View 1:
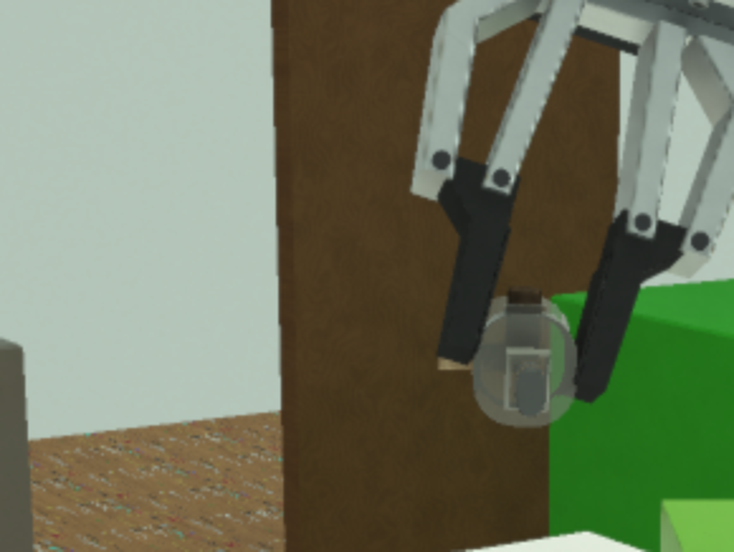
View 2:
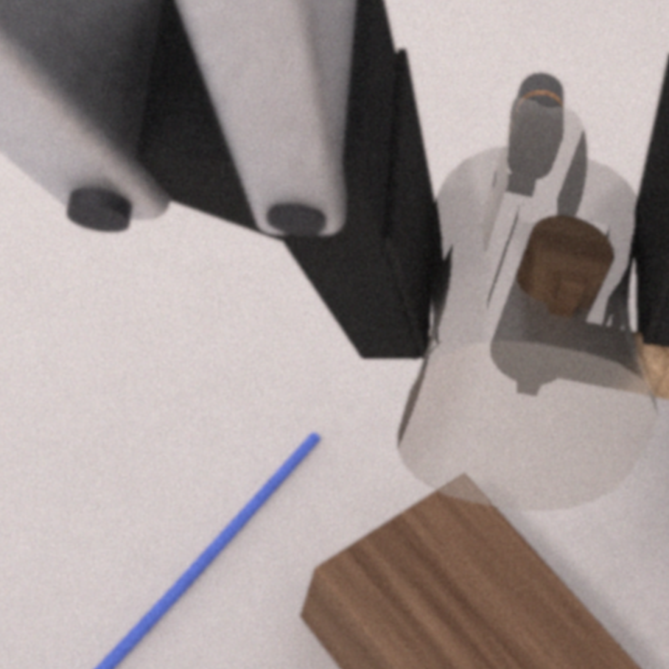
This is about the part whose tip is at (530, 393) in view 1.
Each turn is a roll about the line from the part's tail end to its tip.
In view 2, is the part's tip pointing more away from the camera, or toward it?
Away

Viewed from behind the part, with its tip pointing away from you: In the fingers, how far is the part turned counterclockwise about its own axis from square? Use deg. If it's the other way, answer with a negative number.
-15

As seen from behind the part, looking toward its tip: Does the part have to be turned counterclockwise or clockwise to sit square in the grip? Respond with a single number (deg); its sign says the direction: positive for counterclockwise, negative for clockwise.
15

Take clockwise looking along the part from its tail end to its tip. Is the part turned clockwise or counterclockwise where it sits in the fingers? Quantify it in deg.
Clockwise, 15 degrees

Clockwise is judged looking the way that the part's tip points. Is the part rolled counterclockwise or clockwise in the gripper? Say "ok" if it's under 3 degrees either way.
Clockwise
